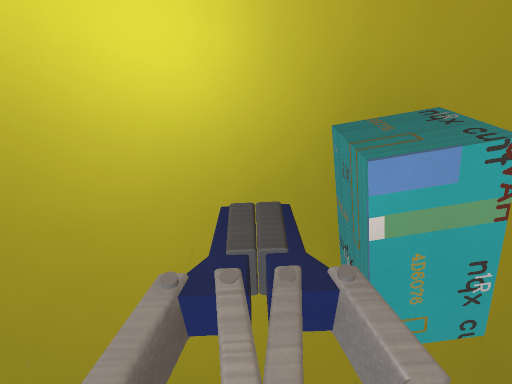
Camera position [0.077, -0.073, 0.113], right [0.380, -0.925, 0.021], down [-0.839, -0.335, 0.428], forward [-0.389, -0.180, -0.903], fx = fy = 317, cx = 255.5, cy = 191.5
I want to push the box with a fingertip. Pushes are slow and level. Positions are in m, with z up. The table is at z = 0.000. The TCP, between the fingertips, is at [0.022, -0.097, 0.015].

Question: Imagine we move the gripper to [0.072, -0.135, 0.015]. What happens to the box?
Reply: It slides, and turns clockwise by about 45° (seen from above).

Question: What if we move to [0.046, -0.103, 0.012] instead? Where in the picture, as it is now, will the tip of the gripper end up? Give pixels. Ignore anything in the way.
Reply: [297, 169]
